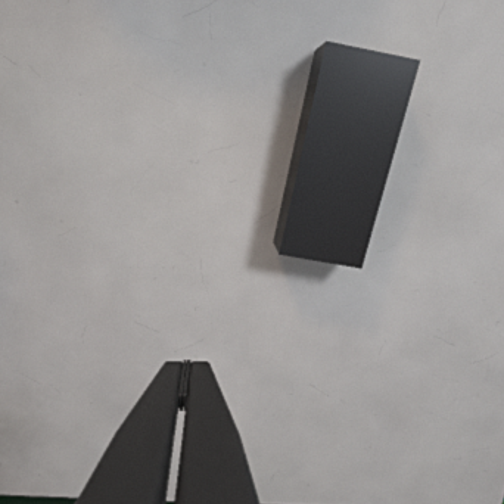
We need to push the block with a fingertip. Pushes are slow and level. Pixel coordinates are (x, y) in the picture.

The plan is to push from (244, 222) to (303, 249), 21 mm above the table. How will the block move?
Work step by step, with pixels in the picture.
In the picture, it goes mostly right.
The center of mass is at (338, 161).
The push's line passes below the center of mass.
Pushing right, below the center of mass, turns it counterclockwise.
Answer: It slides, and turns counterclockwise by about 20° (seen from above).
